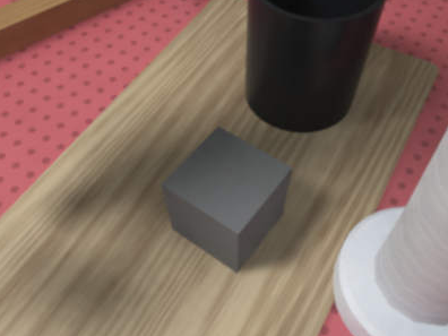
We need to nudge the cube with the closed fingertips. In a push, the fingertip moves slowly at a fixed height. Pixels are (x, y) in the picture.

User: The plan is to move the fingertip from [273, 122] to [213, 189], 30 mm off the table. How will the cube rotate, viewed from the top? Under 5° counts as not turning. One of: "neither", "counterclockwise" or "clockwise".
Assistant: counterclockwise
